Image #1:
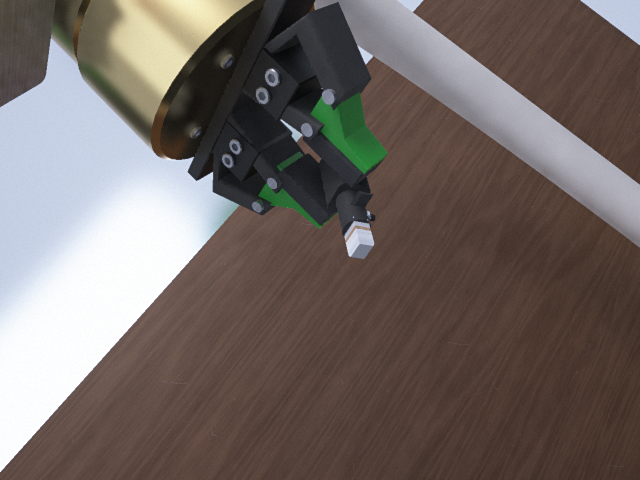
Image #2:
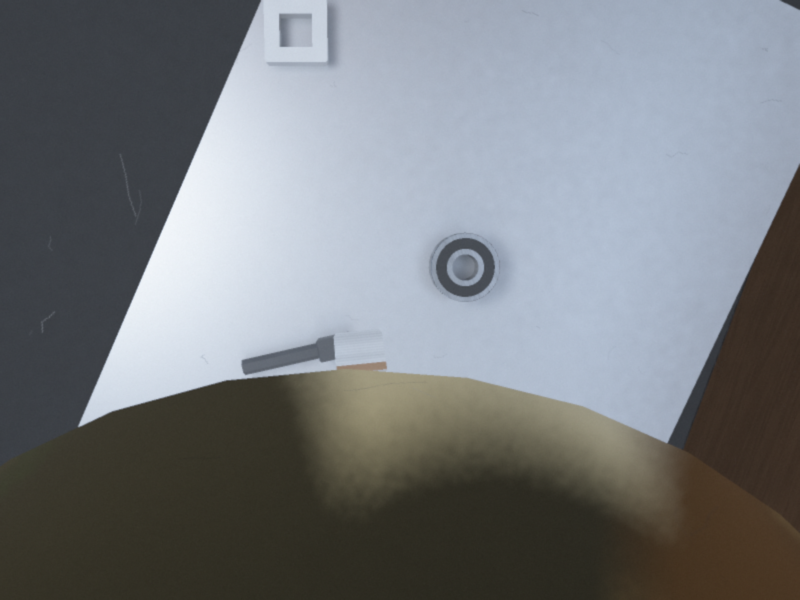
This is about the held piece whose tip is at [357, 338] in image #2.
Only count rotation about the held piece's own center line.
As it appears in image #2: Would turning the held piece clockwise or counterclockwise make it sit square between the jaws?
Counterclockwise
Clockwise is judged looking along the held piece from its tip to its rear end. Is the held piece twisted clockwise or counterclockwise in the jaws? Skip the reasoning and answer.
Counterclockwise
